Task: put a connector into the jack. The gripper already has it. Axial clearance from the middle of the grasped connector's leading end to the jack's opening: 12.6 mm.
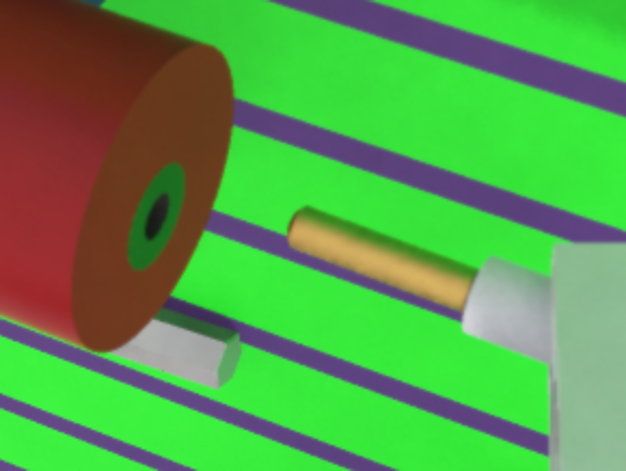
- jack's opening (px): (156, 216)
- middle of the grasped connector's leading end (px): (294, 224)
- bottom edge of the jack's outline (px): (147, 240)
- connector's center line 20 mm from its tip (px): (500, 302)
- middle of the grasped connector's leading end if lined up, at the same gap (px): (282, 263)

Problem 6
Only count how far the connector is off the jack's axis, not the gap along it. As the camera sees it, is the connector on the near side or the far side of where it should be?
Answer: the near side

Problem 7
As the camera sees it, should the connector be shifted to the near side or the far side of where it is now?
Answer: the far side

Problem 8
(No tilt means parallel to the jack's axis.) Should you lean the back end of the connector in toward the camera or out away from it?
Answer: away

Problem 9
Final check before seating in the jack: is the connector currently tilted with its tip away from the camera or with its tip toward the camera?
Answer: It is tilted with its tip 3° away from the camera.

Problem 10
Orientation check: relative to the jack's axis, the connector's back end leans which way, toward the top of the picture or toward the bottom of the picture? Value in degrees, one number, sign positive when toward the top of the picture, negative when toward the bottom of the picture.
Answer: -1

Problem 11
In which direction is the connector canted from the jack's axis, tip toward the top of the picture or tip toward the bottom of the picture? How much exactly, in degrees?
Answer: up, 1 deg
